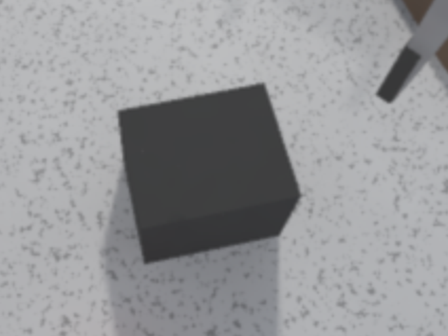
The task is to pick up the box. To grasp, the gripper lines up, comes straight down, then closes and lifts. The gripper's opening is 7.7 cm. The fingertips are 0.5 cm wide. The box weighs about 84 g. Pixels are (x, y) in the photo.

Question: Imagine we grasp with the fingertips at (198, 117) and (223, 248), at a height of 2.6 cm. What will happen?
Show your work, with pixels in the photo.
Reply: Way in: clear.
The fingers overlap it by 4.1 cm from their tips.
Width at the pads: 6.3 cm
Once gripped, the pads press on it head-on.
Weight: about 84 g
Center of mass: (202, 176), 0.6 cm horizontally from the middle of where it's gripped
The pads can hold that.
Answer: It's held firmly, and lifts cleanly.
